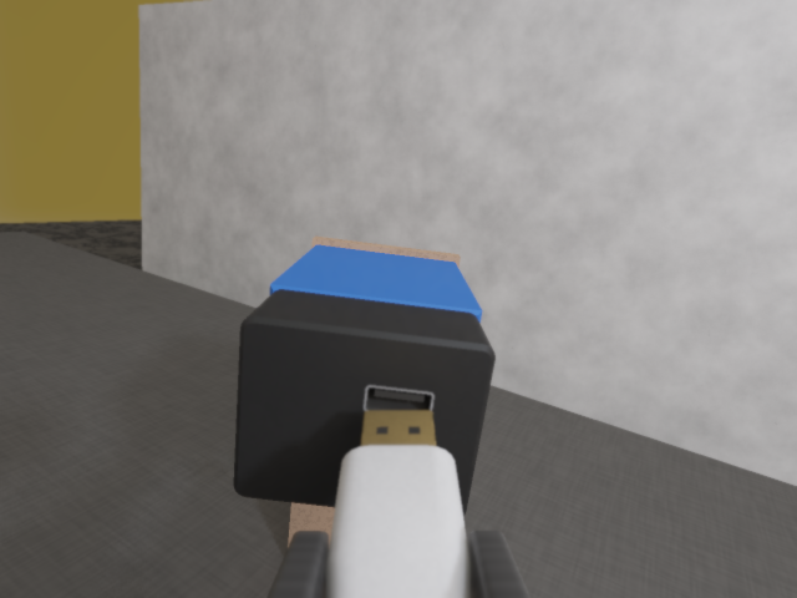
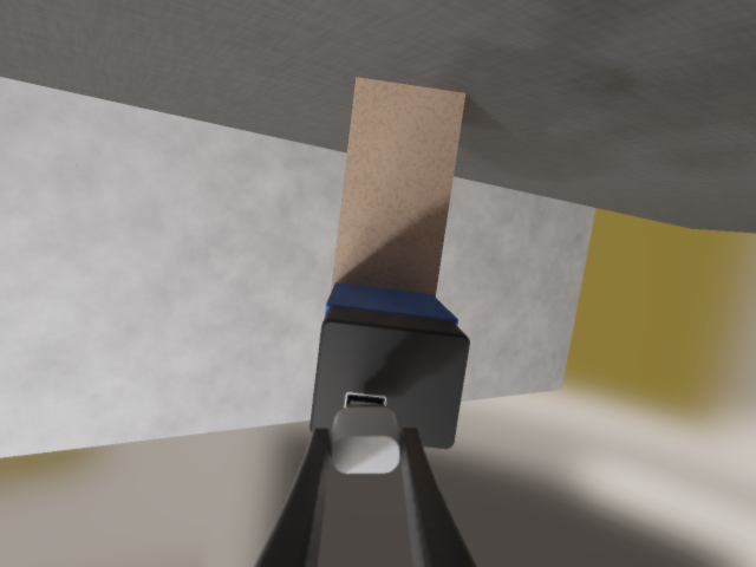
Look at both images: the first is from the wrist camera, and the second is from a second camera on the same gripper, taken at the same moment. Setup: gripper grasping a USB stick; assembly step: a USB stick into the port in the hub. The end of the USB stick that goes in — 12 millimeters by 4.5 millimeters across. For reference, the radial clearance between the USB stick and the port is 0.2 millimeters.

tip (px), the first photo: (398, 420)
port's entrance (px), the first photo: (398, 402)
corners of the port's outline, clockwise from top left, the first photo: (368, 386), (432, 394), (428, 417), (365, 409)
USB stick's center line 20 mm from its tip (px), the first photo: (398, 509)
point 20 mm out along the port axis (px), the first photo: (397, 463)
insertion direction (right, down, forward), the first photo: [0.01, -0.26, 0.97]
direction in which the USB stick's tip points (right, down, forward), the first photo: [0.00, -0.39, 0.92]
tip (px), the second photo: (365, 411)
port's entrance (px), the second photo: (365, 402)
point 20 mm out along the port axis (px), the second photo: (366, 430)
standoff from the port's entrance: 6.9 mm
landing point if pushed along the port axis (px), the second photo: (365, 402)
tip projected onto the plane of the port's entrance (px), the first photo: (398, 402)
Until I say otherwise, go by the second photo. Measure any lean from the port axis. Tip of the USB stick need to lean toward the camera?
Yes
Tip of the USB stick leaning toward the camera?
No
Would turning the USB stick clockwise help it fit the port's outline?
Yes.
